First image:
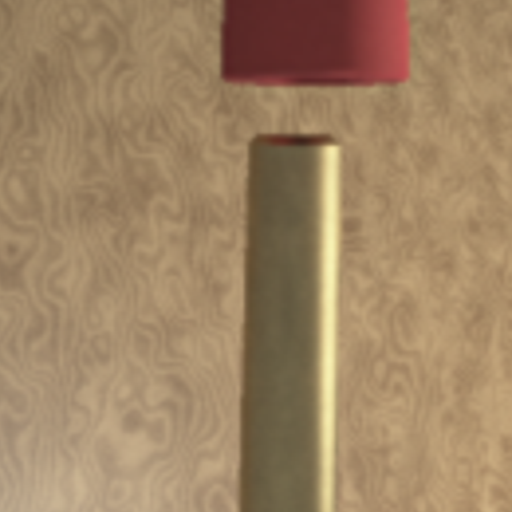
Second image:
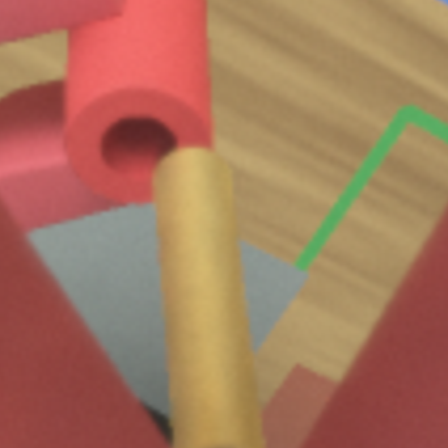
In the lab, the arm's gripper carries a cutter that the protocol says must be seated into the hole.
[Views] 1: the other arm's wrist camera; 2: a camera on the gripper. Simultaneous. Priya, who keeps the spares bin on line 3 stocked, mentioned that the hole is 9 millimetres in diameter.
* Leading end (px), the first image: [294, 134]
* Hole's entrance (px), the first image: [315, 82]
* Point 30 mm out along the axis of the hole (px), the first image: [315, 440]
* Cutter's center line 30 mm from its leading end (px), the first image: [288, 478]
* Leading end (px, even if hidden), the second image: [191, 174]
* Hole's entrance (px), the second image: [139, 148]
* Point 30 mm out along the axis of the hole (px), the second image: [140, 343]
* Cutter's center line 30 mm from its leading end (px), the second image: [211, 376]
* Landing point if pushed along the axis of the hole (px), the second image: [190, 147]
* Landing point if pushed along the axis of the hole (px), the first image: [295, 85]

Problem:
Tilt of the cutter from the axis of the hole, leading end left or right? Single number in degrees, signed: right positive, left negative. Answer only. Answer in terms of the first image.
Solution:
1

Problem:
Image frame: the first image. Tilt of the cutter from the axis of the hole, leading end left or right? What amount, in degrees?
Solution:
Right, 1°
